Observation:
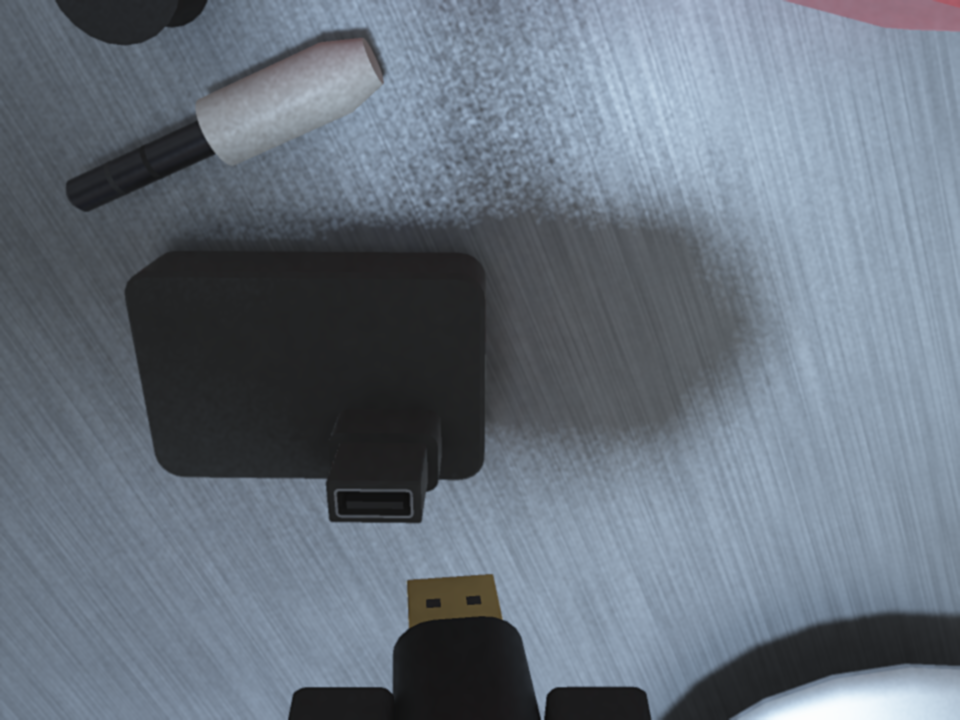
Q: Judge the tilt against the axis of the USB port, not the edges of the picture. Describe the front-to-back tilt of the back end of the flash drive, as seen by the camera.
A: Leaning toward the camera

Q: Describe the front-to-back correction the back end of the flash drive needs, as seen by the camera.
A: Leaning away from the camera

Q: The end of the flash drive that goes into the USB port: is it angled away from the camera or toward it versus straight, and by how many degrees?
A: Away from the camera, 5°

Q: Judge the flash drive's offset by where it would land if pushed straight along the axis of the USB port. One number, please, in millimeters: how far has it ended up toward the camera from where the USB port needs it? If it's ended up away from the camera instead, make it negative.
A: +4.7 mm

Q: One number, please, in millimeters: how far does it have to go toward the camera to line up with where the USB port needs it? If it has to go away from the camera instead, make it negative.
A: -4.7 mm

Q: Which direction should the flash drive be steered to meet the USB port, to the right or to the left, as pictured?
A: It should be steered to the left.

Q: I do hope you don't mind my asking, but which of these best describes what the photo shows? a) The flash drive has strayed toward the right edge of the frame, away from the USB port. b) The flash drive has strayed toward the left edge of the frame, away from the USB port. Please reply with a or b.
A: a

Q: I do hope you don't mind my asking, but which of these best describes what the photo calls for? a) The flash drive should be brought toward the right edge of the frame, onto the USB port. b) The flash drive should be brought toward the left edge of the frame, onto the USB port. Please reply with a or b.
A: b

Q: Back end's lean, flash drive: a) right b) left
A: a
